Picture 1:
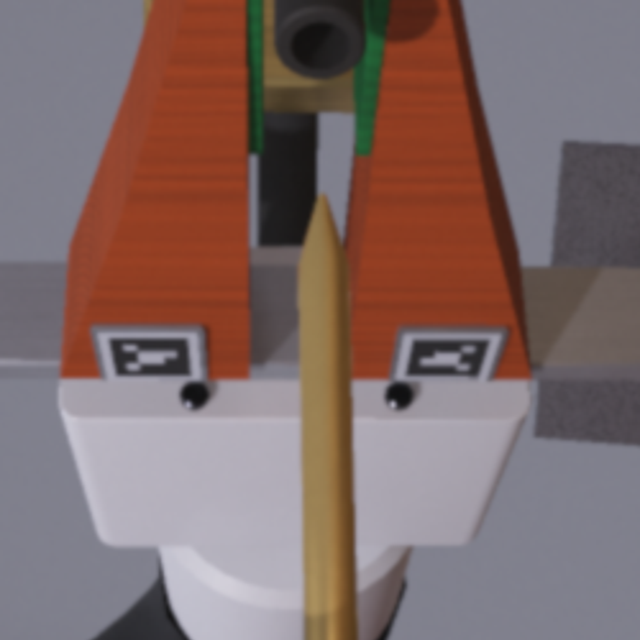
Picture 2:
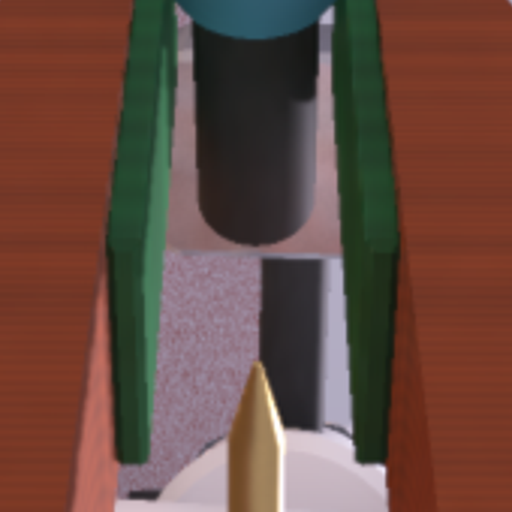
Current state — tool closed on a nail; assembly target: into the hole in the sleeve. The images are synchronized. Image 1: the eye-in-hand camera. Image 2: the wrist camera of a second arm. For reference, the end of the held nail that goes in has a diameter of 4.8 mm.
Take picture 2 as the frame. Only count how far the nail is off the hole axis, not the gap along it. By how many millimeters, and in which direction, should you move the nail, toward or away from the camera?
2.7 mm away from the camera
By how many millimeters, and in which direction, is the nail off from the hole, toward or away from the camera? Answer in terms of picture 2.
2.7 mm toward the camera
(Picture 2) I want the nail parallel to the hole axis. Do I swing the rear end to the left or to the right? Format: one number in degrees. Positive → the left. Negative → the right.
-1
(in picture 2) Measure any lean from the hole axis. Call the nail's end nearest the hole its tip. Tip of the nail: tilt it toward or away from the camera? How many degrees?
Toward, 19°
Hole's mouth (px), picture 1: [320, 46]
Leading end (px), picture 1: [322, 195]
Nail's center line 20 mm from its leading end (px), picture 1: [326, 395]
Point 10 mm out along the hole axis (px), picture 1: [322, 116]
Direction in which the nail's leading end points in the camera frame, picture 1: [-0.02, -0.97, 0.23]
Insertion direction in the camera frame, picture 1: [-0.02, -0.84, 0.53]
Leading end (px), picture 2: [257, 363]
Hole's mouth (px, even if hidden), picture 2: [256, 199]
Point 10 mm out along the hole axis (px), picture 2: [256, 277]
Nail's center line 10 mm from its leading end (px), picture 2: [255, 463]
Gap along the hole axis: 17.9 mm
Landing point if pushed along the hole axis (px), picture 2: [256, 227]
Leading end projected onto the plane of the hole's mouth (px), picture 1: [319, 66]
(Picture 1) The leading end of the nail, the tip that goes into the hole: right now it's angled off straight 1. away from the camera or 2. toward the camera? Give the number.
2
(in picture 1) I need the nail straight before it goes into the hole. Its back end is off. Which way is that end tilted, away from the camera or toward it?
Away from the camera.
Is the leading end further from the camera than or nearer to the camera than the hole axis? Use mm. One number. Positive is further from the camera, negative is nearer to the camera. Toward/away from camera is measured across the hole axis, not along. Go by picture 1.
2.7
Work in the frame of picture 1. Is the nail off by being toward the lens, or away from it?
Away from the lens, 2.7 mm.
